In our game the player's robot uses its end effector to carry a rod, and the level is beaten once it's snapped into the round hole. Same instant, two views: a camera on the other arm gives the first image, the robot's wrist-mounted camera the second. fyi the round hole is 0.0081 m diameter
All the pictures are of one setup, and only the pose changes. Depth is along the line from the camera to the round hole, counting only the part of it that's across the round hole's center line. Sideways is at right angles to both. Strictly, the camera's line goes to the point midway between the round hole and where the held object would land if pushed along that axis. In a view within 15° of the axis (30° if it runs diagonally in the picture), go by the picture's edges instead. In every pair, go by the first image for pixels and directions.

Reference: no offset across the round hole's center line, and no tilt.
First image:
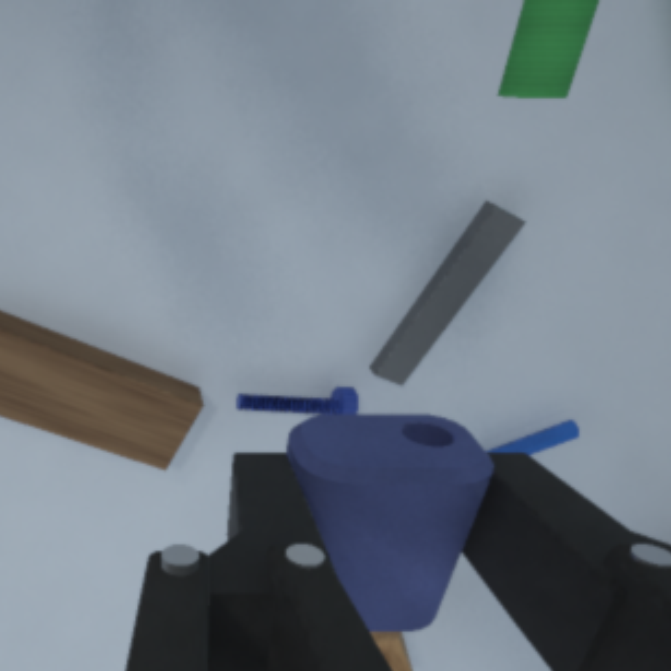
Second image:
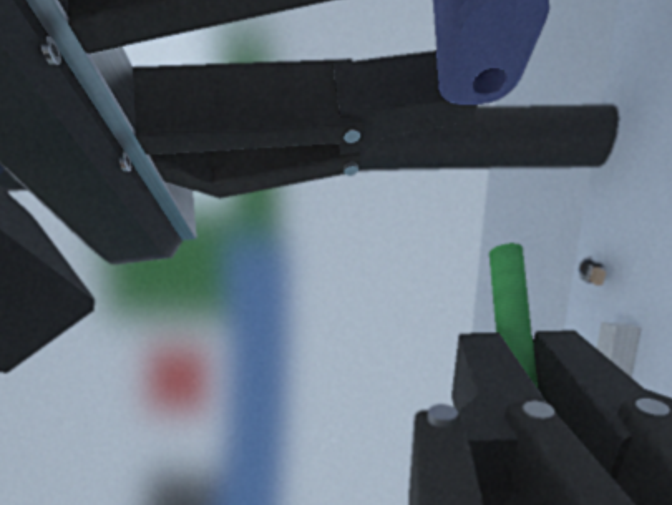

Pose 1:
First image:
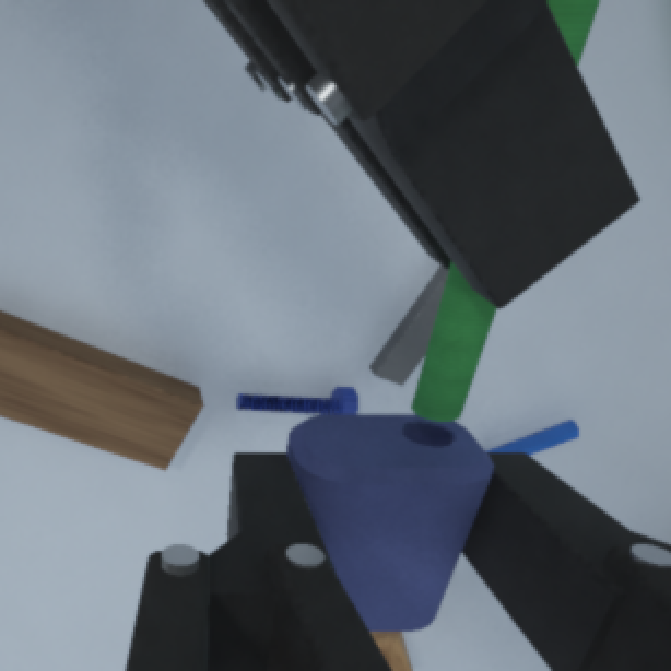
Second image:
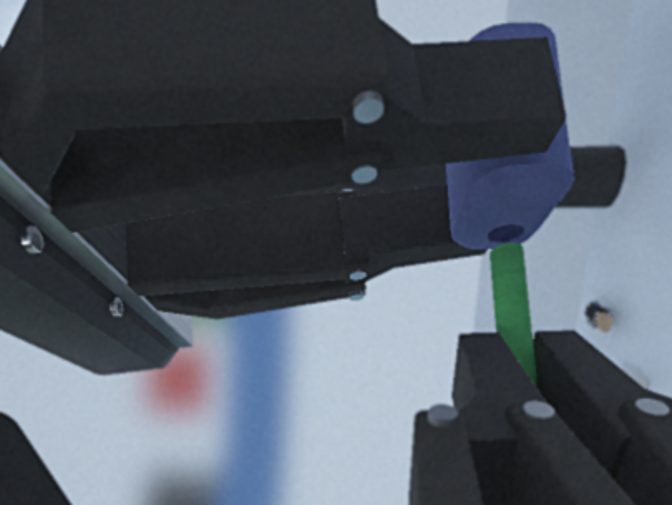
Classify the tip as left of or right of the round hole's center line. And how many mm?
Right, 0.1 mm
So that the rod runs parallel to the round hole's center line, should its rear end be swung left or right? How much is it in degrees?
0°
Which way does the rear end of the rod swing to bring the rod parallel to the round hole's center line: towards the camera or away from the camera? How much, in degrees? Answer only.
0°
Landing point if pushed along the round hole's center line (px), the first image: [428, 433]

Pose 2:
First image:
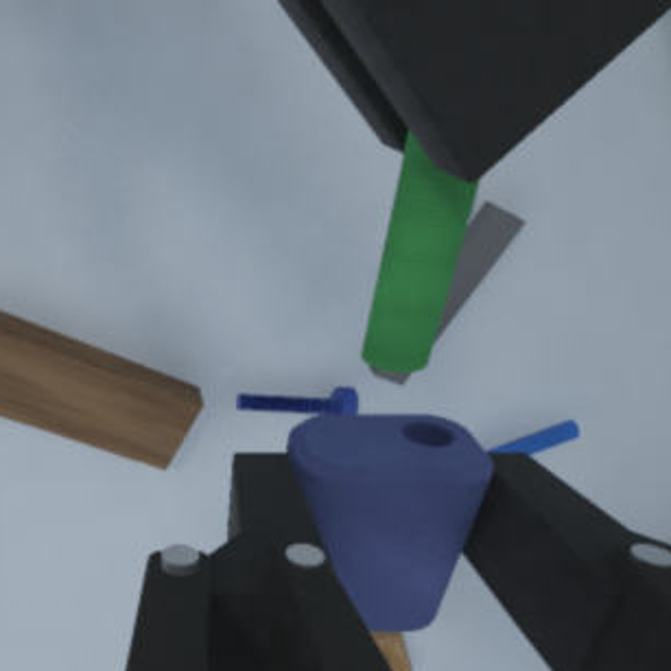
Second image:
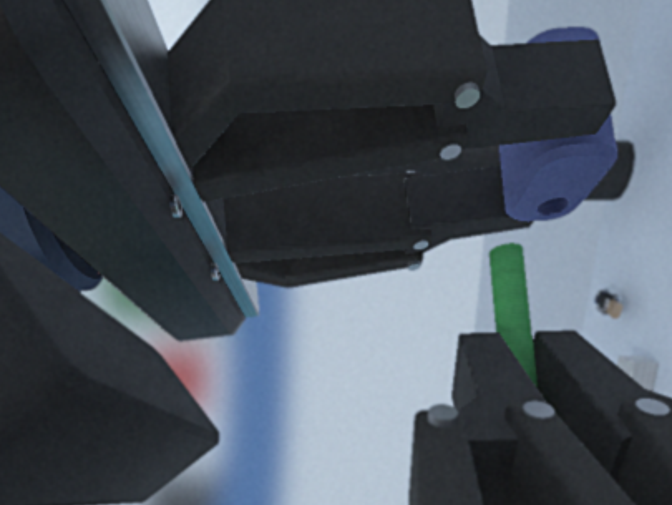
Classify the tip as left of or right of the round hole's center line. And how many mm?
Left, 7.0 mm
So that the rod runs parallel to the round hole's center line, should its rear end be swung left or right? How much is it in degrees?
0°
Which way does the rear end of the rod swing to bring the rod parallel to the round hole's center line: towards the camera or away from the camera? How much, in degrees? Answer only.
0°
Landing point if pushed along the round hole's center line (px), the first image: [357, 506]
